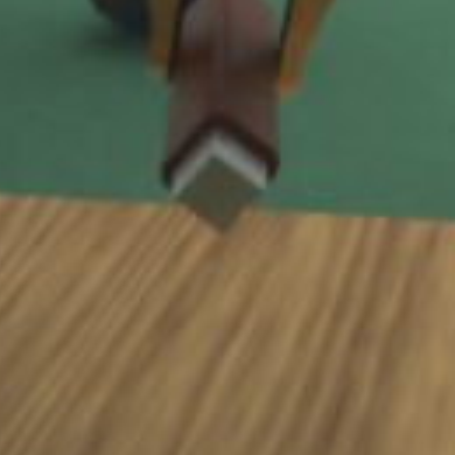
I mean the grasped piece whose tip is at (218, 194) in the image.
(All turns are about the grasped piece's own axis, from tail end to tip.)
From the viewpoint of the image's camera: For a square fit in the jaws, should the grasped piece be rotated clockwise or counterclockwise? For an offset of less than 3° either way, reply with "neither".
Counterclockwise
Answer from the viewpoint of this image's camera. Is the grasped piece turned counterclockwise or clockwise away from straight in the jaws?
Clockwise
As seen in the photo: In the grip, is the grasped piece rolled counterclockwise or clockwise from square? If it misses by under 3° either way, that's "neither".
Clockwise
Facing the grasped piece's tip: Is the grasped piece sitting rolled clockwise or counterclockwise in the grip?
Clockwise
